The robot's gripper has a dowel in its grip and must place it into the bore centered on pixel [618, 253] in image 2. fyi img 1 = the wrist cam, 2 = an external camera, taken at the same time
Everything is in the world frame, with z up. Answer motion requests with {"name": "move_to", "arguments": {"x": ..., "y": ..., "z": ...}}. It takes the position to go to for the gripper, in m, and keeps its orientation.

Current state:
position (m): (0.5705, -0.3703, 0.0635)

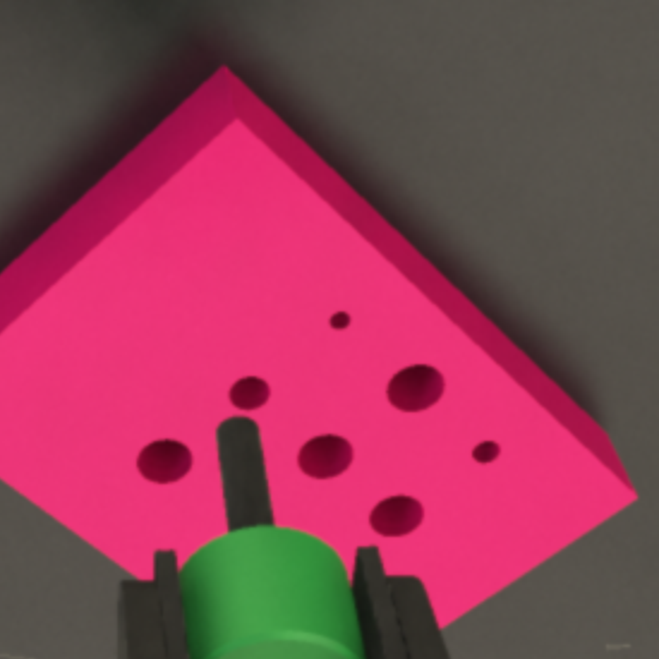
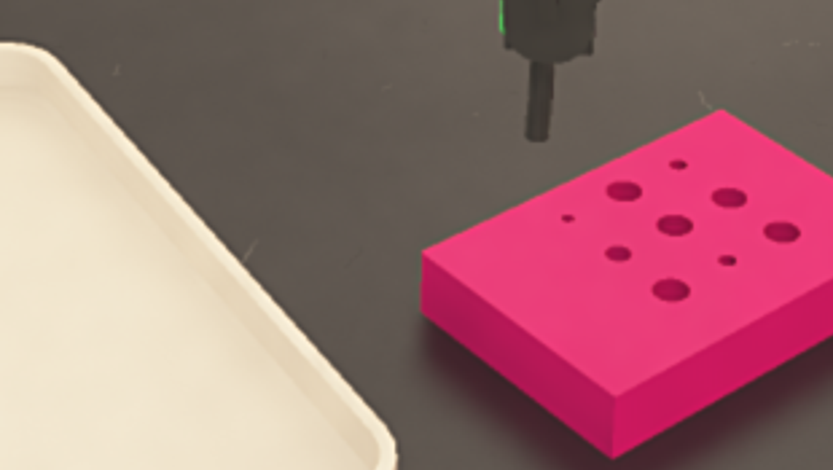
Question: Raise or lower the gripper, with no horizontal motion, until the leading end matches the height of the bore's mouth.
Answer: {"name": "move_to", "arguments": {"x": 0.5705, "y": -0.3703, "z": 0.0361}}
